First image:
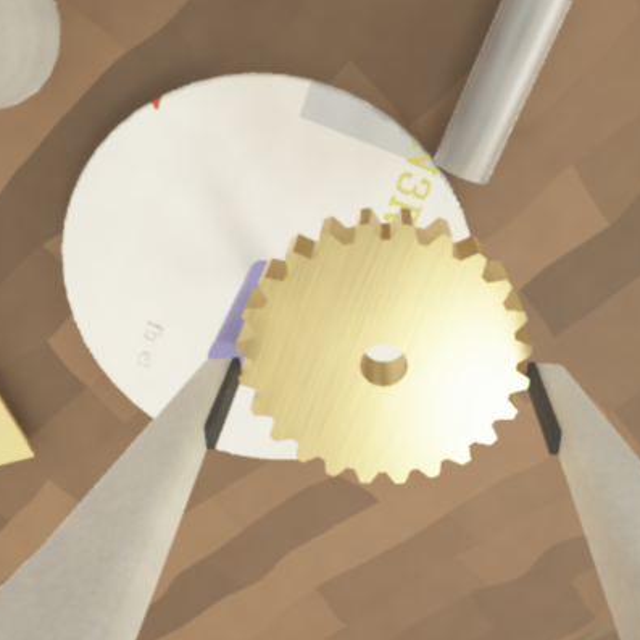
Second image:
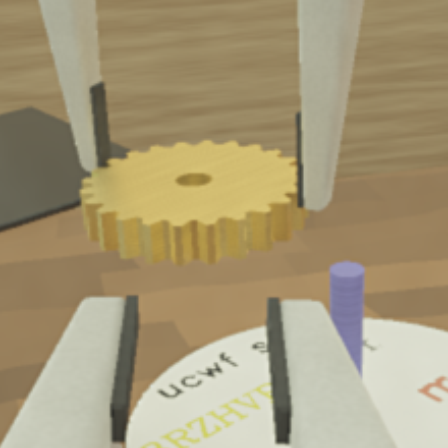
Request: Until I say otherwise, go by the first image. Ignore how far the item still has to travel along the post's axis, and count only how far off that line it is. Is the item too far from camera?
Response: No
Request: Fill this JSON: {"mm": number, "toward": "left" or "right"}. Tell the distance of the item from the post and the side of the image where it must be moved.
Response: {"mm": 29.0, "toward": "left"}
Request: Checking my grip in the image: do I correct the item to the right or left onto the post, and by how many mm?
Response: Left, 29.0 mm
